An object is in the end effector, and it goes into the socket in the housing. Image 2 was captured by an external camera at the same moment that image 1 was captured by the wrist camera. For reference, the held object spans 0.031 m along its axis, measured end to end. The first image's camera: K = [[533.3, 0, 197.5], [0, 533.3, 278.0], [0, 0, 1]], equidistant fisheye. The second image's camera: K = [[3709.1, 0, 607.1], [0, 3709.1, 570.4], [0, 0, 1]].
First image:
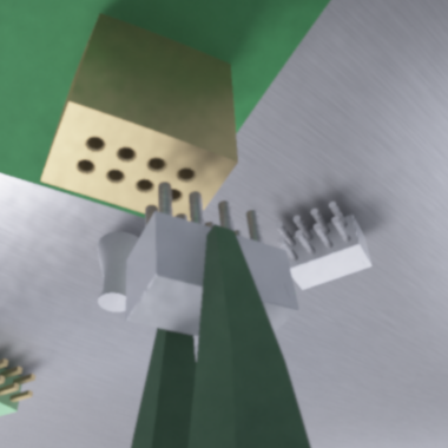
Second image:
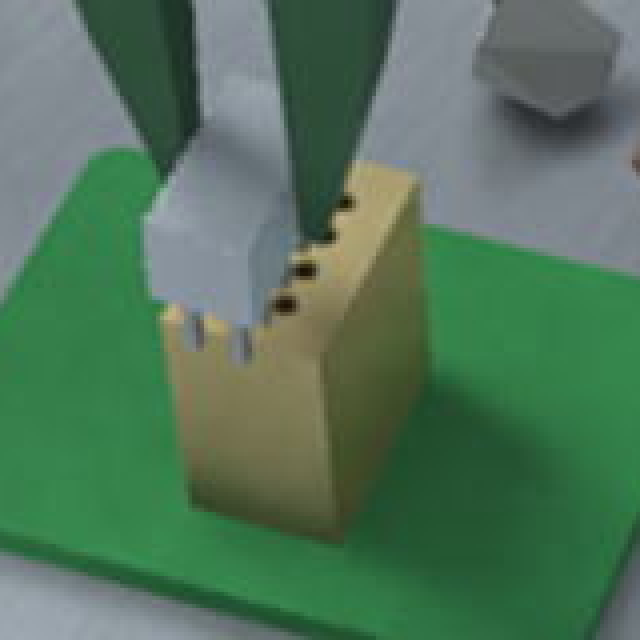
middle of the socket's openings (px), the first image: [135, 170]
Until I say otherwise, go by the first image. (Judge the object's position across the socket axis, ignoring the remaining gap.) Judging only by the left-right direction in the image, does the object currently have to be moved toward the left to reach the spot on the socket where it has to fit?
Yes
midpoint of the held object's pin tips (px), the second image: [248, 293]
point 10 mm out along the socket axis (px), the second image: [287, 202]
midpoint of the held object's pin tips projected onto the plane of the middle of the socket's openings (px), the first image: [202, 190]
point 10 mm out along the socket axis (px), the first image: [132, 199]
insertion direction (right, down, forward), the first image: [0.01, -0.81, 0.59]
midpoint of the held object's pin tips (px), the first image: [202, 211]
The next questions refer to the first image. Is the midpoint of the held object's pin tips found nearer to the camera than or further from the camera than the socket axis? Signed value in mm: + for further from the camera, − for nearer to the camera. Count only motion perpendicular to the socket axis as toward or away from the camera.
5.7
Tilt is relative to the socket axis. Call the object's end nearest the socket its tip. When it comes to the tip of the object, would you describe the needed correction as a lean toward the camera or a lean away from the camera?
Toward
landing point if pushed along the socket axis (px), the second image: [252, 325]
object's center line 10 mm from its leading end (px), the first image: [205, 240]
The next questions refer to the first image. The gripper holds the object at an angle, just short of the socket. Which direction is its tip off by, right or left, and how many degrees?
Left, 4 degrees
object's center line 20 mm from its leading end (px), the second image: [243, 211]
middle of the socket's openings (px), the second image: [291, 246]
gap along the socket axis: 7.3 mm
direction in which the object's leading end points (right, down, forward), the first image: [-0.07, -0.78, 0.62]
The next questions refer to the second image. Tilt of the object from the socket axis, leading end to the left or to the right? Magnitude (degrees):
2 deg left
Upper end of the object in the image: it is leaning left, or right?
right
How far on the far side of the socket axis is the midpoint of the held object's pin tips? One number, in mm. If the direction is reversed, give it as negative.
-16.3
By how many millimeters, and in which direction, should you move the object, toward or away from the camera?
16.3 mm away from the camera
